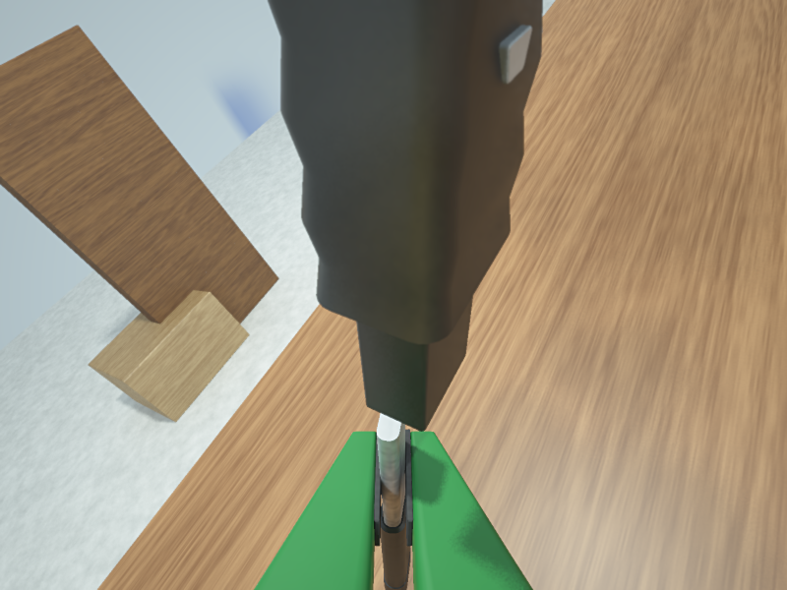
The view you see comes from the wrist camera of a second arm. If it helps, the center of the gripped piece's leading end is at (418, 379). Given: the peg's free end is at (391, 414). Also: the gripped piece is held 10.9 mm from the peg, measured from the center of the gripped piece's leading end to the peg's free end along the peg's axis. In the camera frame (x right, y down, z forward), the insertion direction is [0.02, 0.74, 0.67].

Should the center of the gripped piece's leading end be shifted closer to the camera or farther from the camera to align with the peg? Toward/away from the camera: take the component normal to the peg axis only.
Farther
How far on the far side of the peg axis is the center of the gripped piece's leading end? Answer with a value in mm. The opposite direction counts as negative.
-2.2
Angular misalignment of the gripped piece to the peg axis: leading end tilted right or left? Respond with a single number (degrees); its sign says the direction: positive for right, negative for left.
0
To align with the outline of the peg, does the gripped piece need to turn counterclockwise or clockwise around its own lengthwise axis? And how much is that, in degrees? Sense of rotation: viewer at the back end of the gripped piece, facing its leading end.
19 degrees counterclockwise
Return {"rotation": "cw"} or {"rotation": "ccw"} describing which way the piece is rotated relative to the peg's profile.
{"rotation": "cw"}
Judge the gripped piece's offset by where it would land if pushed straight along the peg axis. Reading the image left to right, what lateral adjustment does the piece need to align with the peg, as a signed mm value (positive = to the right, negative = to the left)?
-3.6 mm
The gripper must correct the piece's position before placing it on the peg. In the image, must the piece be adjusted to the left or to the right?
To the left
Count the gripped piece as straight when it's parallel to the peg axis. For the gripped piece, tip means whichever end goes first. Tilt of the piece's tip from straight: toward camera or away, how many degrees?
Away, 2°
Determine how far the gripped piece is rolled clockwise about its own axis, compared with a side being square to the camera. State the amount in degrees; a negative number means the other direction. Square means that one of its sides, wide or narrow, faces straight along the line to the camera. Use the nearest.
+25
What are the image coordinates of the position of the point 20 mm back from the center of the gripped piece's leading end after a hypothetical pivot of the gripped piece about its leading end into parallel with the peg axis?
(420, 250)
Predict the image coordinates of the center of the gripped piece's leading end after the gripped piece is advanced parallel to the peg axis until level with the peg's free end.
(416, 428)
